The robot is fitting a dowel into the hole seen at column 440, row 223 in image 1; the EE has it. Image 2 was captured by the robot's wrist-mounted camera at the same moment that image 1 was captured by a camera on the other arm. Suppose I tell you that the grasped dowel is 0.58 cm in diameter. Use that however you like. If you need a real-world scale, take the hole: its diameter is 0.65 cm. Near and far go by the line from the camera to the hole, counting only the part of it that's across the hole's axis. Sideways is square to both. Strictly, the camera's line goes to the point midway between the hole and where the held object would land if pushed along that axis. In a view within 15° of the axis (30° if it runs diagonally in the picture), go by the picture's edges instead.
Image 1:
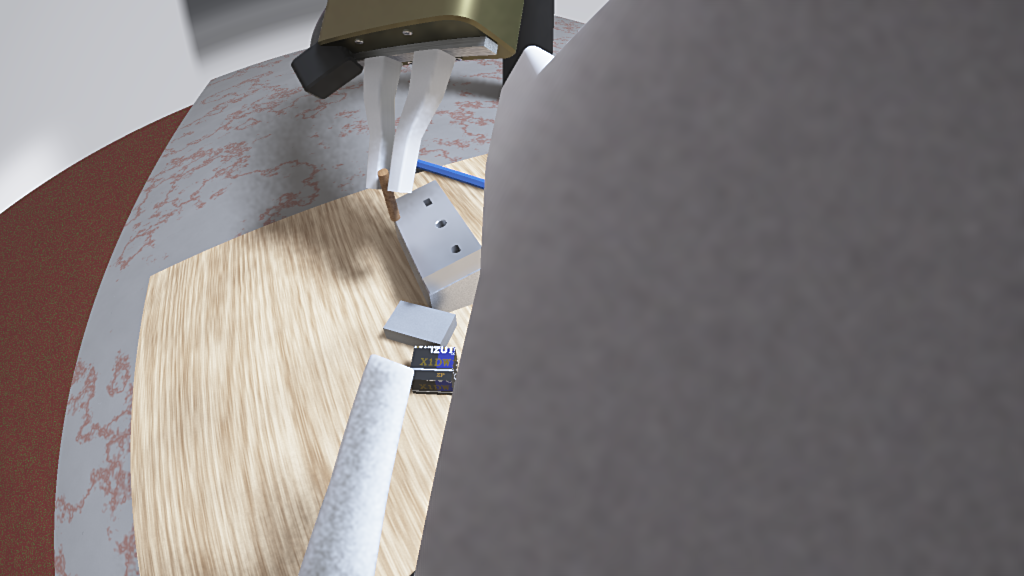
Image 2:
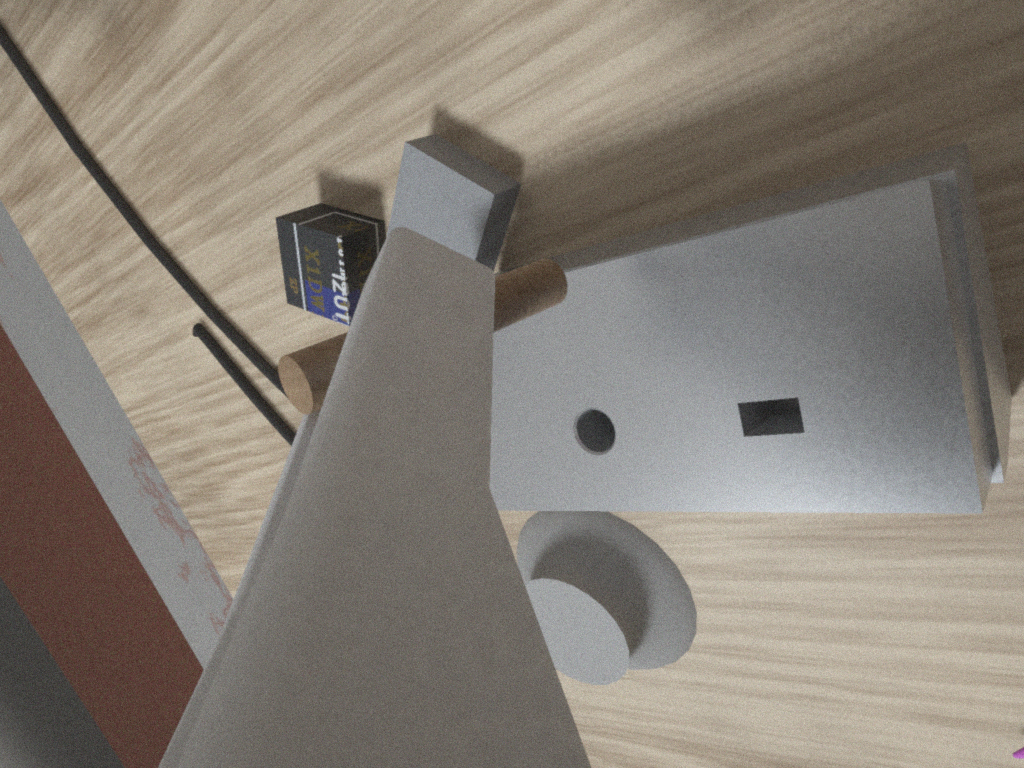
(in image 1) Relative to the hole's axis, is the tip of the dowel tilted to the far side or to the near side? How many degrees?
Far side, 10.8 deg

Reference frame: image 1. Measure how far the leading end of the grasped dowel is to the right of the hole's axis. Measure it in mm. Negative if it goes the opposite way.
-22.4
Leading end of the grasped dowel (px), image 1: [395, 217]
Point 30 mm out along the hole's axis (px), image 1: [424, 183]
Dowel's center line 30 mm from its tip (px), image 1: [384, 179]
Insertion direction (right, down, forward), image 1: [0.19, 0.62, 0.76]
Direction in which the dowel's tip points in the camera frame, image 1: [-0.02, 0.54, 0.84]
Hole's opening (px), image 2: [594, 431]
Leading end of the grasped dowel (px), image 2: [549, 282]
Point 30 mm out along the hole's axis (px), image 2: [458, 502]
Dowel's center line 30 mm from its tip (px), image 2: [340, 367]
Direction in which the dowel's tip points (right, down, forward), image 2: [0.70, -0.36, 0.61]
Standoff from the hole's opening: 13.3 mm
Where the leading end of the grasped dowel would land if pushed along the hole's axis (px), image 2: [604, 271]
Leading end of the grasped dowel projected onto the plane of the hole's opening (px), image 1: [403, 234]

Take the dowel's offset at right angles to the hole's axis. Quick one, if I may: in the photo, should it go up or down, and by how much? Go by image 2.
Down, 20.7 mm

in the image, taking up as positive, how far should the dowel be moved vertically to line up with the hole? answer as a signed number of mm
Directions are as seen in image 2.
-20.7 mm

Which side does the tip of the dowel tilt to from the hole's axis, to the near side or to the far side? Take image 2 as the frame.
Near side

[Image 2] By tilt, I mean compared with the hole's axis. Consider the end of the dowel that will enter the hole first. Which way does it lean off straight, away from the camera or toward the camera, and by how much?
Toward the camera, 12.1°
